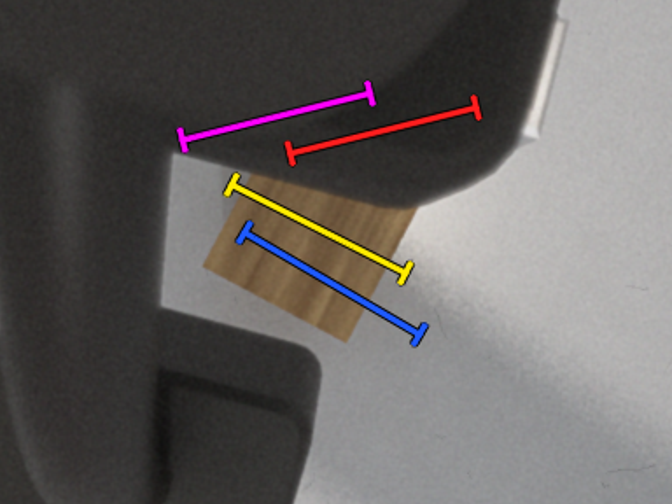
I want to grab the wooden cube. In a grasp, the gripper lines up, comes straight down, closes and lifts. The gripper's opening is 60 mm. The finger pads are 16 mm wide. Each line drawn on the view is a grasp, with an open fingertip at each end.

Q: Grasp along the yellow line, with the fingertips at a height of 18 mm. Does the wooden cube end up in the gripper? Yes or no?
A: Yes
